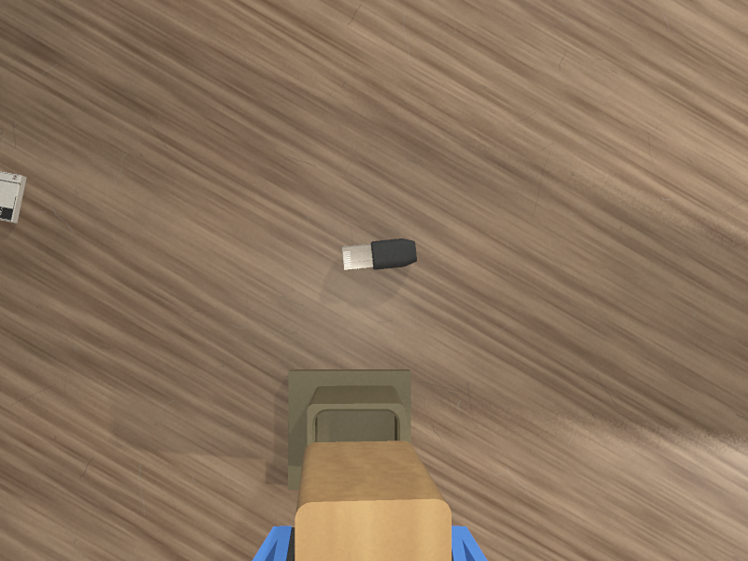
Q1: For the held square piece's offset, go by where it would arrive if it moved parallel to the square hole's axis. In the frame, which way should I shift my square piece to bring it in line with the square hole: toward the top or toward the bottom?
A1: bottom

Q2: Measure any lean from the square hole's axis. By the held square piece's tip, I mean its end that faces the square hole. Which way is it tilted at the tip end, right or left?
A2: left

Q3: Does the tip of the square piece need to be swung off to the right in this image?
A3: Yes.

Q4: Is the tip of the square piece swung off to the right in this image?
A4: No.
